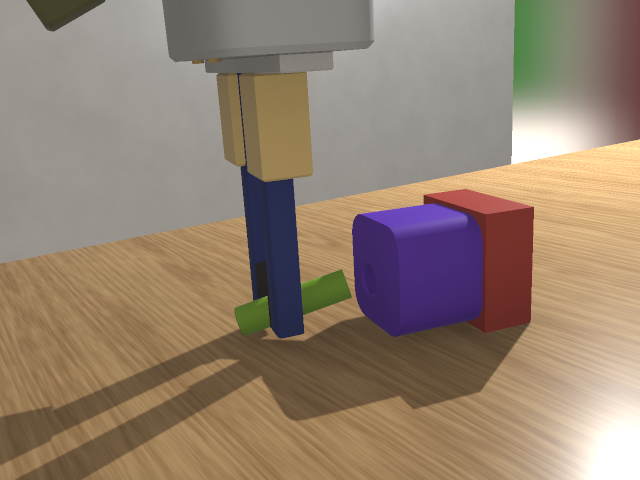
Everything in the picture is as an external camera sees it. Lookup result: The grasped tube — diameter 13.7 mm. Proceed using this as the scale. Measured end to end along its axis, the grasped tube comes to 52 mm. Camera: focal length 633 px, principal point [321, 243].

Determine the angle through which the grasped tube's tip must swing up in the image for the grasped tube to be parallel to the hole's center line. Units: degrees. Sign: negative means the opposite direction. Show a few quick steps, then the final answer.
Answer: Tip at [346, 283]
50 mm back along its center line: [242, 320]
If it were straight, that would be at [239, 303]
The difference has a component of 18.6 px down in the image
At about 2.28 px/mm, that's 18.6 / 2.28 = 8.2 mm
Its back end leans asin(8.2 / 50) = 9° that way, so its tip points up in the image
Answer: -9
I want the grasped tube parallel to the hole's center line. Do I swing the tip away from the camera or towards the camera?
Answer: Away
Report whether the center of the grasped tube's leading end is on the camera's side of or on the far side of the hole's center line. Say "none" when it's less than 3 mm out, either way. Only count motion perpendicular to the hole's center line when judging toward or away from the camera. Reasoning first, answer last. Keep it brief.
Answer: Tip at [346, 283], hole at [368, 279]
Gap along the axis ≈ 10.7 mm
Pushed straight in, it lands at [368, 279]
Its miss has a component of 0.0 px away from the camera
Scale that way ≈ 0.85 px/mm
Offset = 0.0 / 0.85 = 0.0 mm
Answer: none
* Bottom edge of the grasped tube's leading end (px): [351, 297]
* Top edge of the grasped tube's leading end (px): [341, 269]
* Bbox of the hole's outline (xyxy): [361, 264, 374, 294]
